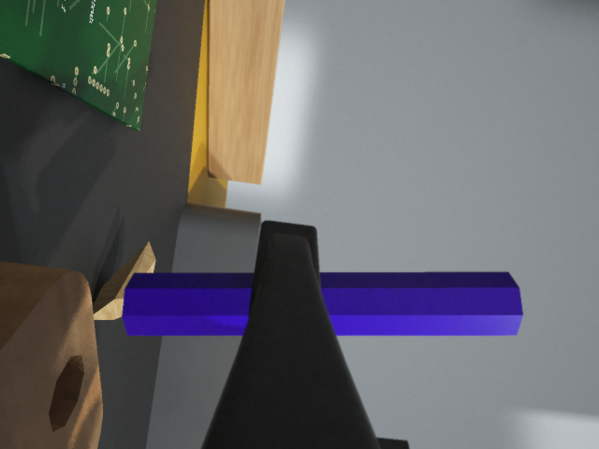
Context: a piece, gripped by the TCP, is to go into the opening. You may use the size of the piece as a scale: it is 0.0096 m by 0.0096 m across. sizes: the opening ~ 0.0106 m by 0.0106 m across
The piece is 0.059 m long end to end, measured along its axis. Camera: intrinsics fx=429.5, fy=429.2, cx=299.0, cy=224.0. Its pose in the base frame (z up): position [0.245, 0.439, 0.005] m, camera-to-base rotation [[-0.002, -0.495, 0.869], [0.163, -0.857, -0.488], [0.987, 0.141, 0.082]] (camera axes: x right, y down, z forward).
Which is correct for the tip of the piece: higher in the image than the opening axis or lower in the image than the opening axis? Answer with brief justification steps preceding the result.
Tip at [135, 304], opening at [67, 391]
Gap along the axis ≈ 7.6 mm
Pushed straight in, it lands at [87, 298]
Its miss has a component of 95.5 px up in the image
Scale that way ≈ 6.83 px/mm
Offset = 95.5 / 6.83 = 14.0 mm
So: higher

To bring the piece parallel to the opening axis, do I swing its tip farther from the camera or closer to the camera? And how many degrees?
closer, 8°

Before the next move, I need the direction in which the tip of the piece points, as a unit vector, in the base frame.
[0.01, -0.18, -0.98]

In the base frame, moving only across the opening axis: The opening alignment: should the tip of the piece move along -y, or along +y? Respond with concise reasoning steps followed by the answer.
Move down in the image ≈ 14.0 mm, along [-0.74, -0.67, 0.00]
Move farther from the camera ≈ 2.2 mm, along [0.67, -0.74, 0.00]
y: 14.0 × -0.67 + 2.2 × -0.74 = -11.0 mm
So: -y

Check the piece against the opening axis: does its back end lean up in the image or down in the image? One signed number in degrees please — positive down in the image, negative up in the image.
-6

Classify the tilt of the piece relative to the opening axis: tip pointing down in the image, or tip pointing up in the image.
down

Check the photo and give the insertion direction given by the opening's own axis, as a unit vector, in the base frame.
[0.00, 0.00, -1.00]

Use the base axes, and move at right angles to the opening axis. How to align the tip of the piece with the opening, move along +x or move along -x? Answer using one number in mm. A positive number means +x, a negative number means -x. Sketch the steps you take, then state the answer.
Move down in the image ≈ 14.0 mm, along [-0.74, -0.67, 0.00]
Move farther from the camera ≈ 2.2 mm, along [0.67, -0.74, 0.00]
x: 14.0 × -0.74 + 2.2 × 0.67 = -8.9 mm
So: -8.9

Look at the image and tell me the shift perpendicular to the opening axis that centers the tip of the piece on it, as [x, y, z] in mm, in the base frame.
[-8.9, -11.0, 0.0]

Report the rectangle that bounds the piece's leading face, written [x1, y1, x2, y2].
[122, 273, 147, 335]

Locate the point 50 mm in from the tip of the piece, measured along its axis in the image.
[449, 304]

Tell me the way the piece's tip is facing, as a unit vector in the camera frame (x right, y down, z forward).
[-1.00, 0.00, 0.02]

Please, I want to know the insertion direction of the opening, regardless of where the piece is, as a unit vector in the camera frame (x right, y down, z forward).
[-0.99, -0.14, -0.08]

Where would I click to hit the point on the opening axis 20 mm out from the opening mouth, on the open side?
[199, 405]

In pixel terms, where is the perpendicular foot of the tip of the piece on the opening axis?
[118, 396]
